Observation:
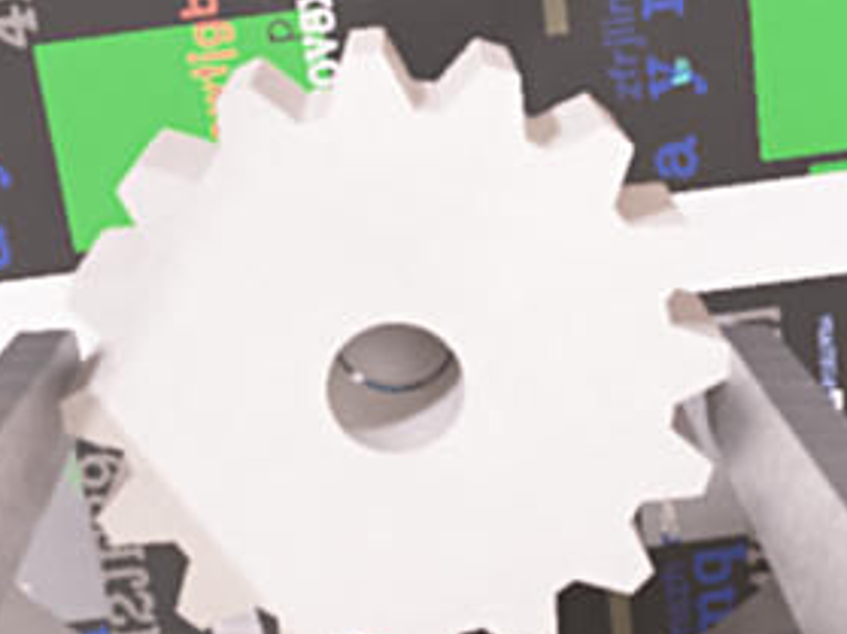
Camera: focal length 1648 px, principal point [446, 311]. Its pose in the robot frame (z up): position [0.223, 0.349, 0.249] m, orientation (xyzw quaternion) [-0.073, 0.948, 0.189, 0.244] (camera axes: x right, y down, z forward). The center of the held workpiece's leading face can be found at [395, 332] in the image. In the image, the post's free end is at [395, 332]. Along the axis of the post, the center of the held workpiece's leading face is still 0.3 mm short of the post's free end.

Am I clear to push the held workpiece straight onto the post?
Yes. It's lined up and straight, so slide it straight on.
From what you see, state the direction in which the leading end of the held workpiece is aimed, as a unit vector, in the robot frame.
[0.51, 0.11, -0.85]
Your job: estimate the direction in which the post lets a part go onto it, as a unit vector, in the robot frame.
[0.51, 0.10, -0.85]
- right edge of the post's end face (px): [447, 332]
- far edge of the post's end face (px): [395, 381]
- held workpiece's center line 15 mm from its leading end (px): [395, 385]
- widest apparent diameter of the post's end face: 105 px
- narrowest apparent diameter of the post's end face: 99 px
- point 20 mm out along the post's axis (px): [395, 406]
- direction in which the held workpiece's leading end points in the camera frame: [-0.03, -0.29, 0.96]
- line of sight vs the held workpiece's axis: 18 degrees
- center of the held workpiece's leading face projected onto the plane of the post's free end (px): [395, 331]
